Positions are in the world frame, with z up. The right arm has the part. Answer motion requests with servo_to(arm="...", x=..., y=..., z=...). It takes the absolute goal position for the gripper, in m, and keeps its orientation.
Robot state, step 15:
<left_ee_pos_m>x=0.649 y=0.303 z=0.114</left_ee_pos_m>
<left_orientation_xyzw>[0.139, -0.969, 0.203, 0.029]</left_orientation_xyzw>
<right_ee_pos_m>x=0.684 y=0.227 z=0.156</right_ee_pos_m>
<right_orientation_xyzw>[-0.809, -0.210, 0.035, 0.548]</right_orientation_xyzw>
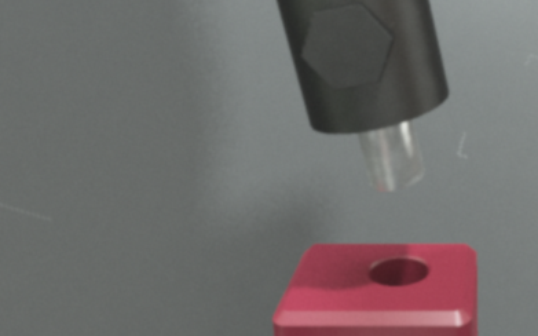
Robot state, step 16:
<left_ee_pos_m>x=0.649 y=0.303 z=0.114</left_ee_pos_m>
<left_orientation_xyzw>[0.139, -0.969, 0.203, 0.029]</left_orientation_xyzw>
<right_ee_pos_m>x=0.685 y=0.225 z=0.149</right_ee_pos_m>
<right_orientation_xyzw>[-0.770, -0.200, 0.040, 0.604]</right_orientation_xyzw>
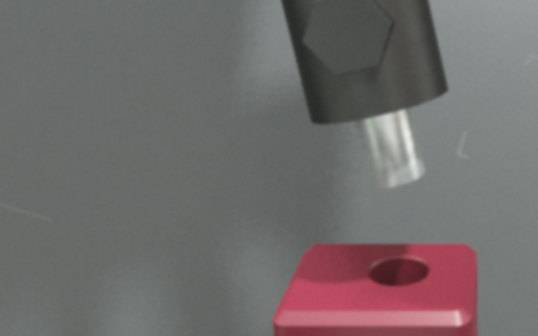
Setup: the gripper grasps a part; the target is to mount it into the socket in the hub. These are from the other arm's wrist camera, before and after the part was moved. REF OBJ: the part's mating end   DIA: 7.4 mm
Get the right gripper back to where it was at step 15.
servo_to(arm="right", x=0.684, y=0.227, z=0.156)
